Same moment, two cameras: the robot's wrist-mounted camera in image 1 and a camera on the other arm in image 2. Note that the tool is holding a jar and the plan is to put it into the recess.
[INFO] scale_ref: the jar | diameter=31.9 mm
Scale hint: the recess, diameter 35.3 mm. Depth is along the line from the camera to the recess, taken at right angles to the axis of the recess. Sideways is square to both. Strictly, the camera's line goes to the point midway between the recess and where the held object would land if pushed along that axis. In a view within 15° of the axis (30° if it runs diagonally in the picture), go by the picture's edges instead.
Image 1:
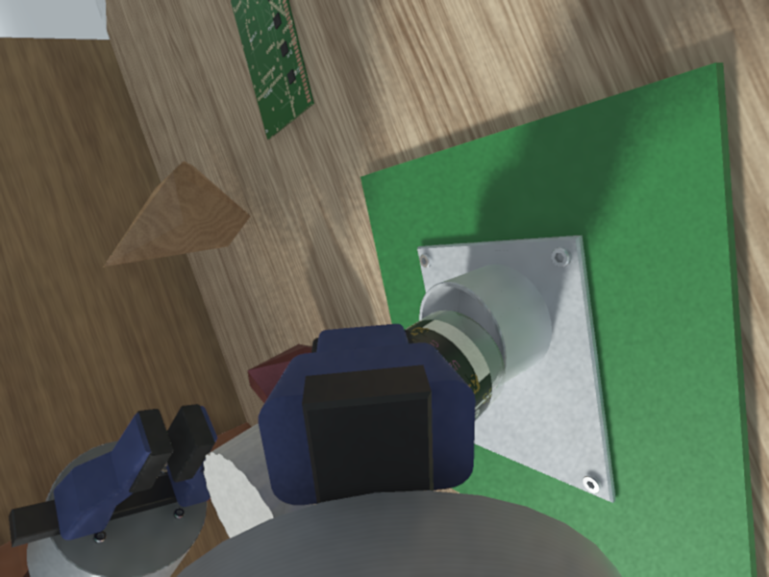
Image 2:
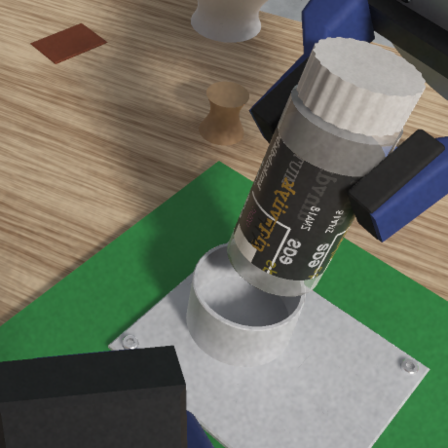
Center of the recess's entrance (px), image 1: (457, 338)
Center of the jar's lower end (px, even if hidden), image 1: (460, 357)
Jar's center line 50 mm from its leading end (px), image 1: (342, 449)
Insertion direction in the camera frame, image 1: [0.79, -0.27, 0.54]
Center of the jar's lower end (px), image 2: (271, 264)
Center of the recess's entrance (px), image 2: (249, 283)
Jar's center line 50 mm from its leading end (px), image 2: (330, 143)
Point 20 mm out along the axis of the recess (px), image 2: (259, 244)
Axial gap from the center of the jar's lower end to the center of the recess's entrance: 6.4 mm
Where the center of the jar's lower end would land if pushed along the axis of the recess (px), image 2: (267, 276)
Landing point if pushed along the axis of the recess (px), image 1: (474, 349)

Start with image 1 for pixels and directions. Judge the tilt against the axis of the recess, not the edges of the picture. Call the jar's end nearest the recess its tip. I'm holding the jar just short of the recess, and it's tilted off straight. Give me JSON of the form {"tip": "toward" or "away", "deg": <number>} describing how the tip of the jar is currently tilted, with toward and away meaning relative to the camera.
{"tip": "away", "deg": 9}

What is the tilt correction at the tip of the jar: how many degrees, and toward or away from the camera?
9° toward the camera

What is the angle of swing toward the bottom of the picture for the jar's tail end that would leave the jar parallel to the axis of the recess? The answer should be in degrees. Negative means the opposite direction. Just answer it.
-7

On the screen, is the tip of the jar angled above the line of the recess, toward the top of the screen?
Yes

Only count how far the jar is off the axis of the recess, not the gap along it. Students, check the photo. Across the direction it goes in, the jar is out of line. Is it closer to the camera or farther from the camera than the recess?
Closer
